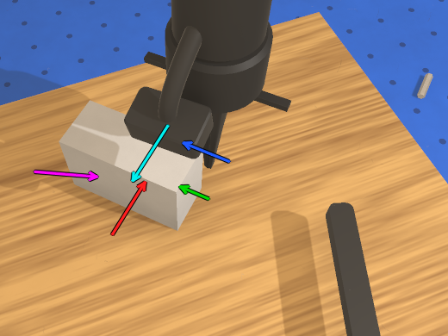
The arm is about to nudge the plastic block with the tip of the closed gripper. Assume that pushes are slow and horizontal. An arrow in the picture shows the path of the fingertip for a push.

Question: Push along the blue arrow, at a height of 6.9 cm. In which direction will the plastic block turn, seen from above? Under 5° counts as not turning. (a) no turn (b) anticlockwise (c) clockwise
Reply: b
